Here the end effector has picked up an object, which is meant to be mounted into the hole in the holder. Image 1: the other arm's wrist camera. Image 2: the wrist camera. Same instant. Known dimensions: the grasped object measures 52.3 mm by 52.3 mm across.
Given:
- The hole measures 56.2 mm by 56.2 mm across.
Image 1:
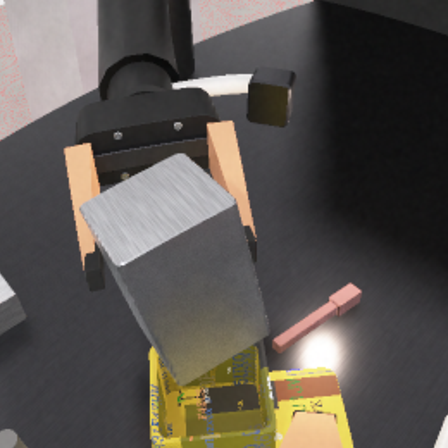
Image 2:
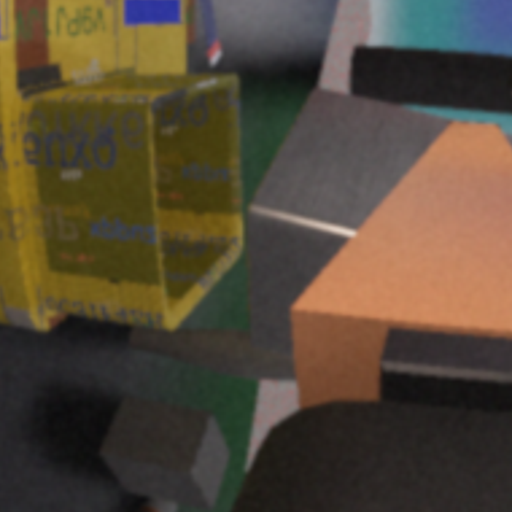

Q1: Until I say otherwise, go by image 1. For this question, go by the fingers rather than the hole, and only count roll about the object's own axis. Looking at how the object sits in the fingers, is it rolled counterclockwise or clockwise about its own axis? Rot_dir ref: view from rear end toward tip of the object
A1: counterclockwise
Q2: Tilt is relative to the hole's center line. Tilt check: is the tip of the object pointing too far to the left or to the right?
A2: right
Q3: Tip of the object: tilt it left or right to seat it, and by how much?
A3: Left by 10°
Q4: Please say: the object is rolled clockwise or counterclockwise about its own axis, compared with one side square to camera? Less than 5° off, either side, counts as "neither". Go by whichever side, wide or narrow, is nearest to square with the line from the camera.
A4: counterclockwise
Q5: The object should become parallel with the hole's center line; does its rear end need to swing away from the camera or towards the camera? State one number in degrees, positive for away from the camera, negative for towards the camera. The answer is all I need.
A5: 0
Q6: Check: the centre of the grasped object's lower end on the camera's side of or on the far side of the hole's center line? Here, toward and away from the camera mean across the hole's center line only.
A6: far side
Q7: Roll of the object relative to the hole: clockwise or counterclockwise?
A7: counterclockwise
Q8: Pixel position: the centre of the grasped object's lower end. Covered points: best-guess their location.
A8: x=202, y=327
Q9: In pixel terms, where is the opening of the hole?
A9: x=209, y=386
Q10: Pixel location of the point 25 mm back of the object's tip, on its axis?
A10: x=189, y=294
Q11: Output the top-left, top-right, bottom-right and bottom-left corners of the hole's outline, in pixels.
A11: x=156, y=350, x=256, y=340, x=269, y=425, x=158, y=437
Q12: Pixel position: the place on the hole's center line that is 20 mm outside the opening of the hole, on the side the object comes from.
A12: x=206, y=362
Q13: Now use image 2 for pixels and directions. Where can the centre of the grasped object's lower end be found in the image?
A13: x=280, y=216
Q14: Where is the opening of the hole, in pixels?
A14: x=203, y=190
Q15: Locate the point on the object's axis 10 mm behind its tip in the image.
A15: x=317, y=225
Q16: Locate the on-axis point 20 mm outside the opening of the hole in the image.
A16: x=267, y=195
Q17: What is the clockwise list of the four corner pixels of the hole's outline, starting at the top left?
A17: x=155, y=112, x=235, y=85, x=239, y=245, x=171, y=317
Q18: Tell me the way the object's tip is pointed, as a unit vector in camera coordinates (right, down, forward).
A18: [-0.97, -0.24, 0.01]
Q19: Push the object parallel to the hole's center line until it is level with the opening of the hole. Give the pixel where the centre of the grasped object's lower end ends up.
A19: x=181, y=208
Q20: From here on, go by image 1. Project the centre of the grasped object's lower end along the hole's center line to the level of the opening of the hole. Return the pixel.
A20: x=206, y=362
